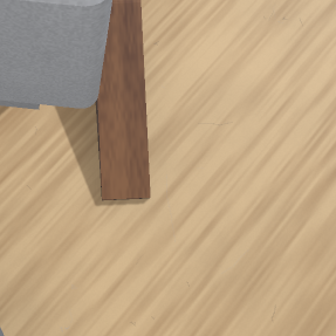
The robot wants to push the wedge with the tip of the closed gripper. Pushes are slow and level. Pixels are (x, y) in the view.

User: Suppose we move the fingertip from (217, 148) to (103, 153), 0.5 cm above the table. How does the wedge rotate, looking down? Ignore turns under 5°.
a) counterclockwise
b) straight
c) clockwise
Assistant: c
